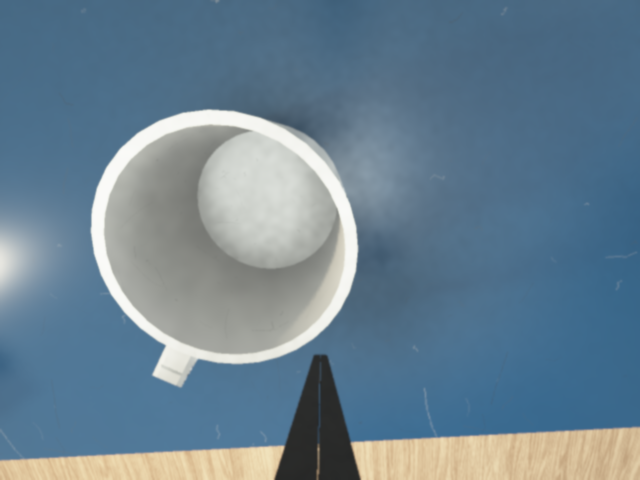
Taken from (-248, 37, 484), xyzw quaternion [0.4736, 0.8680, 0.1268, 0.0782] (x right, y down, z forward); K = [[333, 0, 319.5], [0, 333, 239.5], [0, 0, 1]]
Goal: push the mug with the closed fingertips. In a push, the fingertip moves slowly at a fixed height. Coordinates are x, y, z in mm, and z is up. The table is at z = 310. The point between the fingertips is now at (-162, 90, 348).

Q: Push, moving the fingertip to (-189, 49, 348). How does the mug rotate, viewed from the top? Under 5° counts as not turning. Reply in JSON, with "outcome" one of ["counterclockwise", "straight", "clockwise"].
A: {"outcome": "straight"}

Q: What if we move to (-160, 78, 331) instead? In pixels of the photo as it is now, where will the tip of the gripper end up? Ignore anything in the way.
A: (298, 329)

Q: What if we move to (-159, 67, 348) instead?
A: (275, 339)
